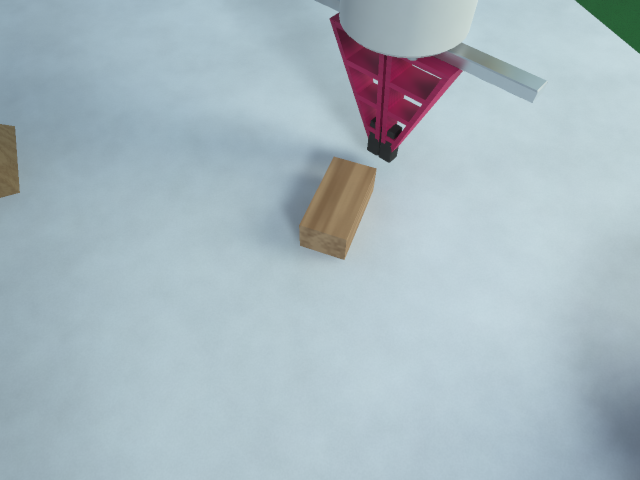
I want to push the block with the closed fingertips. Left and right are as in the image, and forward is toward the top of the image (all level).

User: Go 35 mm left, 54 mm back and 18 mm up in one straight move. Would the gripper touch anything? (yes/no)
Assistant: yes
